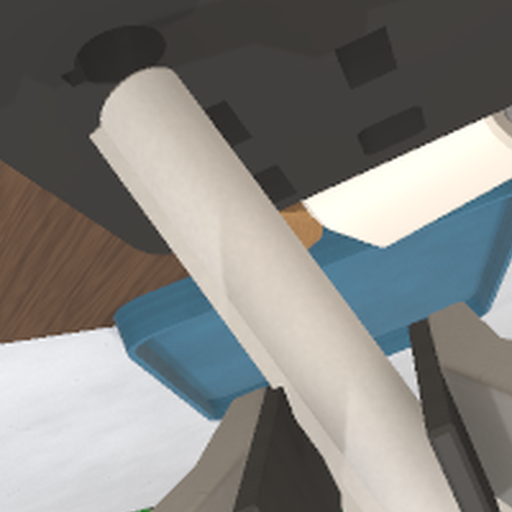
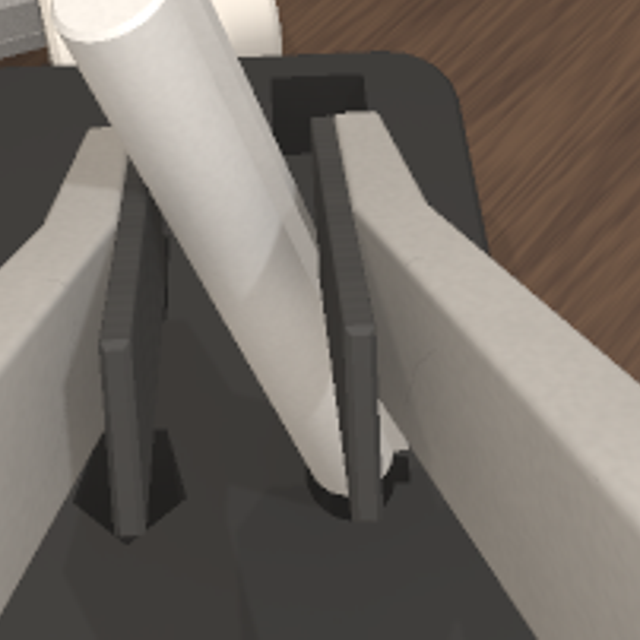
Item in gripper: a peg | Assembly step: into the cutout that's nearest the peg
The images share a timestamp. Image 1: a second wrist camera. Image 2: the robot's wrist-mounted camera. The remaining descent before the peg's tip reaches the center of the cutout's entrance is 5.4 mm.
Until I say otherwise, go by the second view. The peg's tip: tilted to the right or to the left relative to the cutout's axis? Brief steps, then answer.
Tip at (351, 449)
50 mm back along its center line: (219, 199)
If it were straight, that would be at (356, 188)
The difference has a component of 136.1 px to the left
At about 10.91 px/mm, that's 136.1 / 10.91 = 12.5 mm
Its rear end leans asin(12.5 / 50) = 14° that way, so its tip points to the right
So: Right
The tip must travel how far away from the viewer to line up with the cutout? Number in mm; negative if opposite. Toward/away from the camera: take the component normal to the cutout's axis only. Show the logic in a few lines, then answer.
The second view: tip at (351, 449), cutout at (350, 471)
The first view: tip at (137, 98), cutout at (120, 55)
Let g be the gap along the axis, d the offset away from the second view's camera, and s the offset to the right in the second view
s ≈ 0.0 mm
In the second view it looks 2.2 mm out along the axis: 0.4 g + 0.91 d = 2.2
In the first view it looks 4.7 mm out along the axis: 0.86 g + 0.51 d + 0.05 s = 4.7
Solving: g = 5.5 mm, d = 0.0 mm
So: 0.0
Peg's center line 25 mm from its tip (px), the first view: (265, 272)
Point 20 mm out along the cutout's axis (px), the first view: (183, 215)
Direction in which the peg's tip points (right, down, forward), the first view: [-0.59, -0.80, 0.08]
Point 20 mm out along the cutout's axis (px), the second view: (351, 386)
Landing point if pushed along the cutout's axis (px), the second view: (350, 471)
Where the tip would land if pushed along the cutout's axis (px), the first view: (120, 56)
